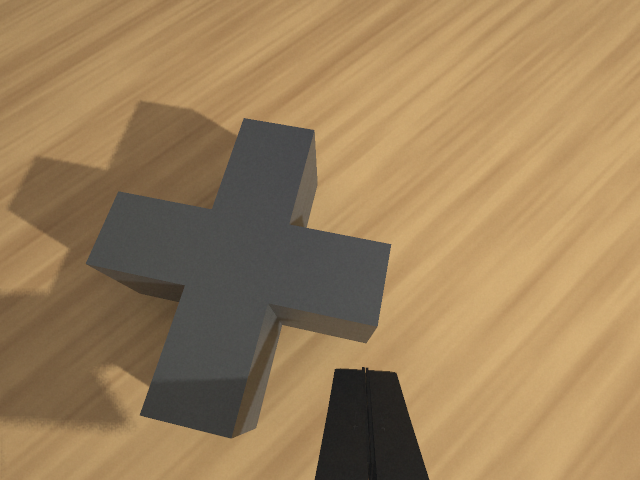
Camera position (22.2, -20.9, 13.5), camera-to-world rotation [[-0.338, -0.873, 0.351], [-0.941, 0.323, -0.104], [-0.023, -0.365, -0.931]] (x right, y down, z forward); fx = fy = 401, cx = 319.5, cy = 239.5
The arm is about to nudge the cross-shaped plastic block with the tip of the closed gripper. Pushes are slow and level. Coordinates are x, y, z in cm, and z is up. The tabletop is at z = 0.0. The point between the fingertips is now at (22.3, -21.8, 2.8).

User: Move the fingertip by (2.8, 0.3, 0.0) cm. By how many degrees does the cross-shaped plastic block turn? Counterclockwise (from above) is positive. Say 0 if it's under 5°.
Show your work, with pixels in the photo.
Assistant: The push goes from (363, 380) to (314, 282).
In the photo, it goes mostly up.
The center of mass is at (249, 272). Projected to the push's height, it's at (242, 260).
The push's line passes right of the center of mass.
Pushing up, right of the center of mass, turns it counterclockwise.
Answer: 14
